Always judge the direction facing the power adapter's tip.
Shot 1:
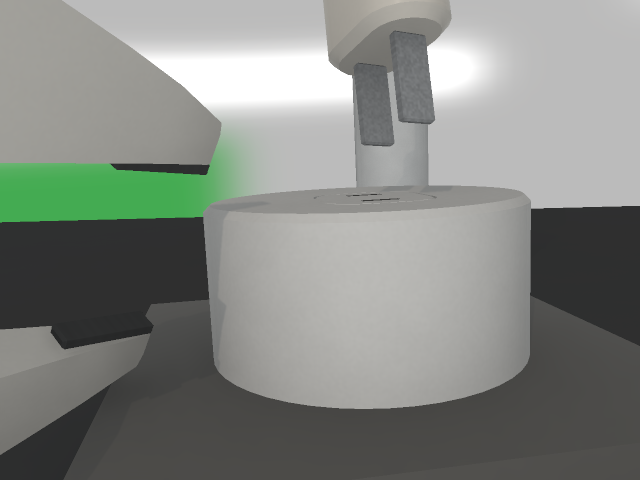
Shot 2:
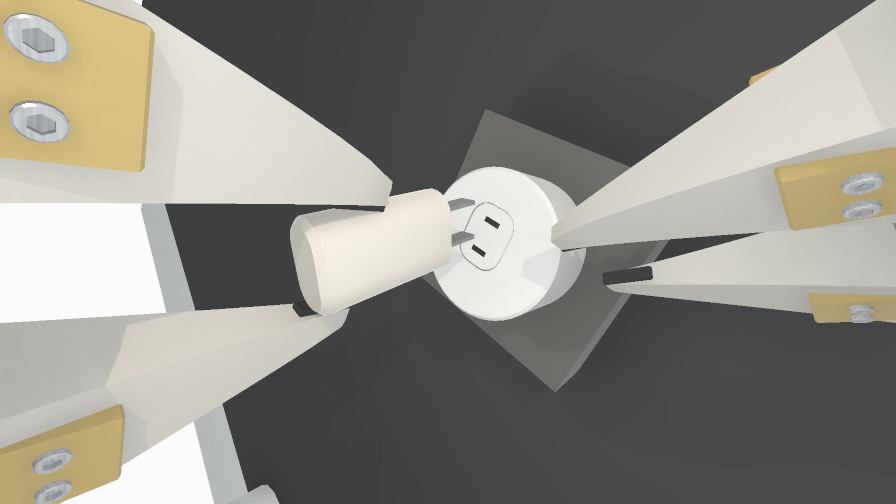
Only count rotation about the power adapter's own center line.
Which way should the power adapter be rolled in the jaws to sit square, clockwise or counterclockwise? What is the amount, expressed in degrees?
Counterclockwise, 17.2°
